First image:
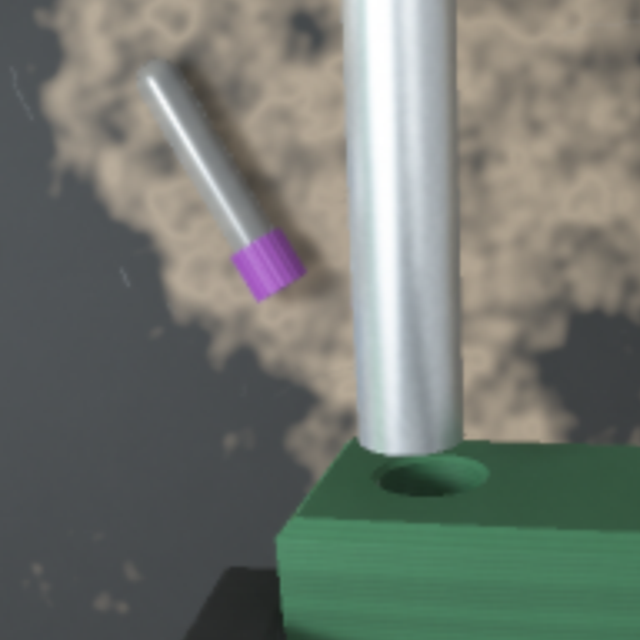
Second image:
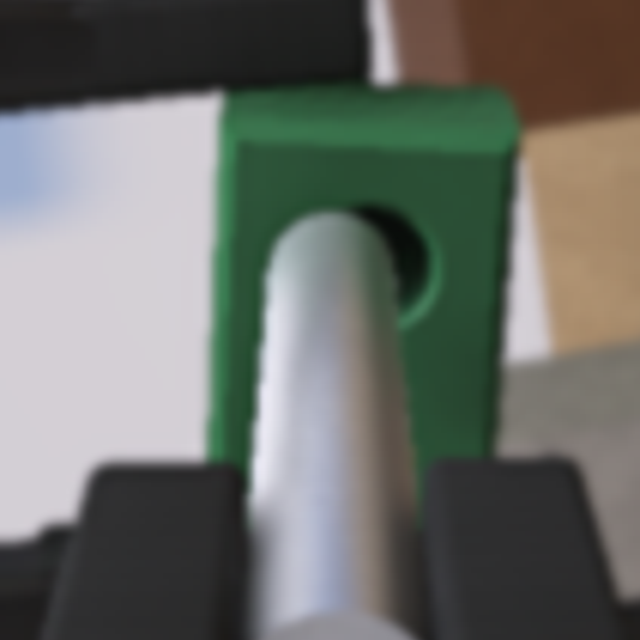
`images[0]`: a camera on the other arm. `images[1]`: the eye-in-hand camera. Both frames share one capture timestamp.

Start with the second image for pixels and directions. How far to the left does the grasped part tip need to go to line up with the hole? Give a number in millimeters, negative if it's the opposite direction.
-3
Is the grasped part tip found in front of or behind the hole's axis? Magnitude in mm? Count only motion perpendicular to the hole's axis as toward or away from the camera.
1 mm in front
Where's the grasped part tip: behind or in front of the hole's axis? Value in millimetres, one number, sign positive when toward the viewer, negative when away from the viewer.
1
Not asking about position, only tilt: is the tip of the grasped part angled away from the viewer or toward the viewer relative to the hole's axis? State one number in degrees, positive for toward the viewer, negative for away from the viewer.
0
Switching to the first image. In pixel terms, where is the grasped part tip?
(411, 437)
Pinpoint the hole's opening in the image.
(430, 474)
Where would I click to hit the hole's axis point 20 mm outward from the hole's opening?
(423, 241)
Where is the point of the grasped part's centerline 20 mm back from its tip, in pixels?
(403, 192)
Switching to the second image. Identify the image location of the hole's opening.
(372, 269)
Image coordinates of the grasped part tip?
(331, 273)
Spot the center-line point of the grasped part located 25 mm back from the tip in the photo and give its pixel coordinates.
(333, 395)
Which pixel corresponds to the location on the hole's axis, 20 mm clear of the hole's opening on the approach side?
(378, 360)
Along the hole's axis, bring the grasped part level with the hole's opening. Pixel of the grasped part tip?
(331, 255)
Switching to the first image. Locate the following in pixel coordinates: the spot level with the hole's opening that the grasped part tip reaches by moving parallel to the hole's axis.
(413, 487)
